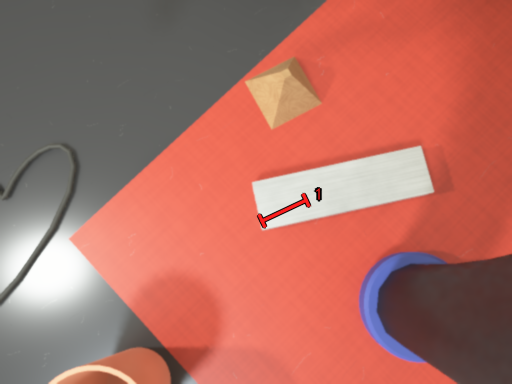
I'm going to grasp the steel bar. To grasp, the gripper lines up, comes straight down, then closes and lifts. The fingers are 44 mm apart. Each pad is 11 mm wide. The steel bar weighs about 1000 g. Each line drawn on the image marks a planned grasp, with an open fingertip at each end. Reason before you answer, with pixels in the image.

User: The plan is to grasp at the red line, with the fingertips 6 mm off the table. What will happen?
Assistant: Open fingertips: [262, 220] and [306, 200]
Way in: a finger hits the steel bar at [305, 192].
Answer: A finger hits the steel bar on the way in.
